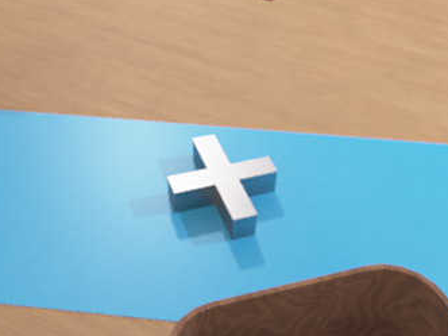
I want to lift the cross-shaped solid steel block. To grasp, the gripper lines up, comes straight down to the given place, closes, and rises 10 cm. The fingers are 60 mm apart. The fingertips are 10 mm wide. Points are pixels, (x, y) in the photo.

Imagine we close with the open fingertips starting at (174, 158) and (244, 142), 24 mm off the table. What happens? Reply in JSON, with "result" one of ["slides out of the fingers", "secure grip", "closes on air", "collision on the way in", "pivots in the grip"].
{"result": "closes on air"}
